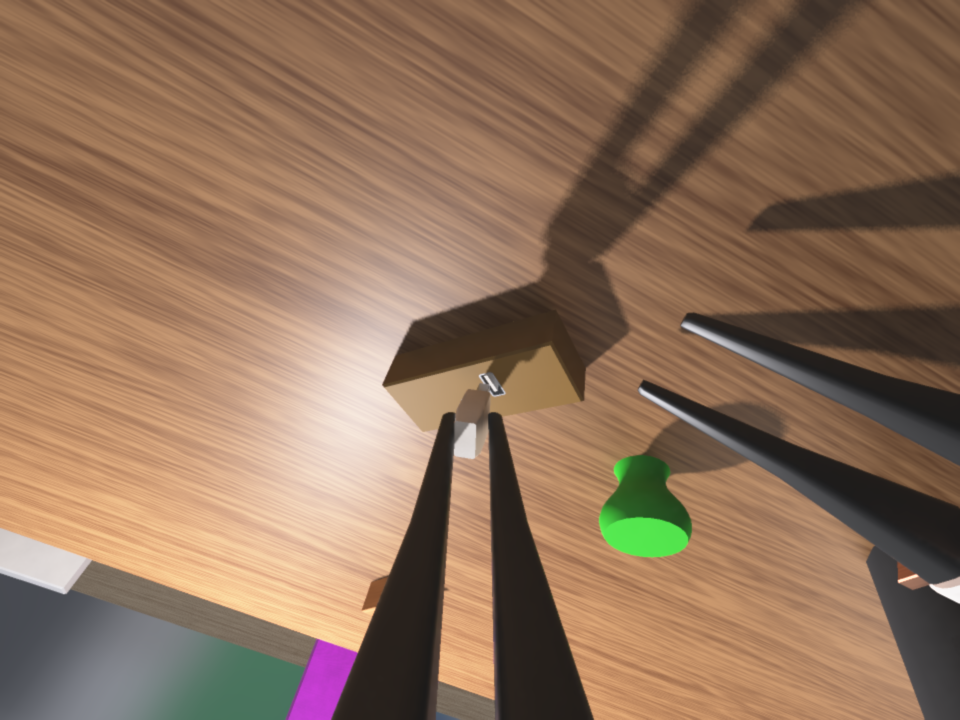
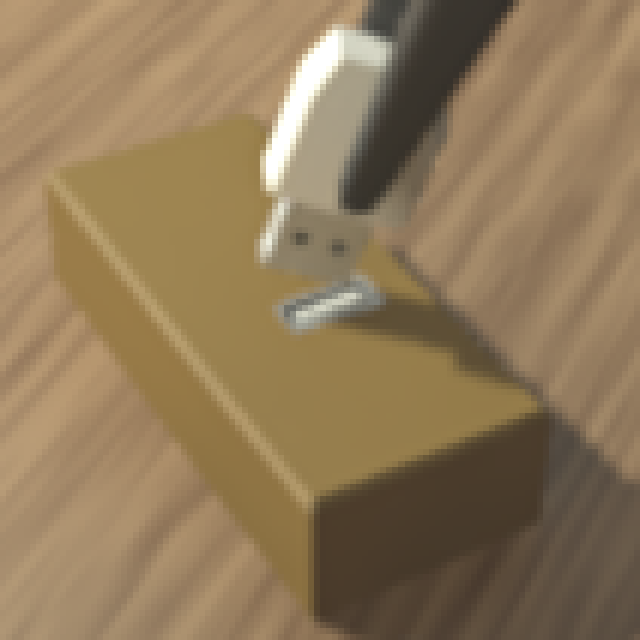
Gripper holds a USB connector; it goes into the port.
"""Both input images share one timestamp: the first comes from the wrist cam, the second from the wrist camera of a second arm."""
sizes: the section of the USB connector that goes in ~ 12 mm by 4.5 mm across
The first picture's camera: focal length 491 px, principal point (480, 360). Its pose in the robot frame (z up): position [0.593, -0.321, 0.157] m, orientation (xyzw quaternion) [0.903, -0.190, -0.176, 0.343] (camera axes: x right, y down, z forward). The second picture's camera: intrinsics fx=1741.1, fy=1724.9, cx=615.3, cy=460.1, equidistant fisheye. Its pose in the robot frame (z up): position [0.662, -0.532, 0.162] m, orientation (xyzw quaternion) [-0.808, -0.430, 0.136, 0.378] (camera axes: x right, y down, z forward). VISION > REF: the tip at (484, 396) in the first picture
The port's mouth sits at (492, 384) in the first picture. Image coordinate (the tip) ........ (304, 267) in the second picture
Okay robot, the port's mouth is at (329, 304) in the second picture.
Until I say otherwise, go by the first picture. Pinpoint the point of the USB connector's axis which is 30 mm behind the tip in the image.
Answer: (467, 435)
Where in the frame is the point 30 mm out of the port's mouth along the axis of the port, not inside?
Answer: (478, 442)
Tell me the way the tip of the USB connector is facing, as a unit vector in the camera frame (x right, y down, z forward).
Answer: [0.21, -0.41, 0.89]
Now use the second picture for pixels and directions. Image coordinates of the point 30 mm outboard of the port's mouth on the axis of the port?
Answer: (331, 111)
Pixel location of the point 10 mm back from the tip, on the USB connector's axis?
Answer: (329, 207)
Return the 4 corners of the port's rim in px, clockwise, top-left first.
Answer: (277, 308), (361, 279), (381, 300), (296, 329)
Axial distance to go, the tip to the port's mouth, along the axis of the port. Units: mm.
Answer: 4 mm
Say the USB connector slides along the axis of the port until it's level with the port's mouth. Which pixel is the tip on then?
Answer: (304, 292)
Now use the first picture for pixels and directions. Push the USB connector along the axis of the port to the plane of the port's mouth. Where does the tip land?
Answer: (486, 389)
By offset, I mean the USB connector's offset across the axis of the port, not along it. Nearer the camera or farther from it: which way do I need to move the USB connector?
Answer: Nearer the camera.
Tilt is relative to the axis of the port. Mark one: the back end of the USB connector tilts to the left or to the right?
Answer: left
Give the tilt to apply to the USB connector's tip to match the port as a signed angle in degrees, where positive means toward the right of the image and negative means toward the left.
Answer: -5.0°
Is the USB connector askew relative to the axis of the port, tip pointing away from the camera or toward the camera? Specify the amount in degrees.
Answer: away, 18.9°
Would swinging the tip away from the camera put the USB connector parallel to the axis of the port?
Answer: no
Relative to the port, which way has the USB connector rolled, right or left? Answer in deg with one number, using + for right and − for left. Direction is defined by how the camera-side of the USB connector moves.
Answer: +26.5
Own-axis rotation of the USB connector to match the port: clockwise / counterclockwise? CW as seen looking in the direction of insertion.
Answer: counterclockwise
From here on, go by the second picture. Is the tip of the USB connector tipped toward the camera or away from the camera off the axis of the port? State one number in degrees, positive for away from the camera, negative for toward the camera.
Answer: -2.6
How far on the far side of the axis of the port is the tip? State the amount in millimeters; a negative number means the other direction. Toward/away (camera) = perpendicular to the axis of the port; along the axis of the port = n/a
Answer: +3
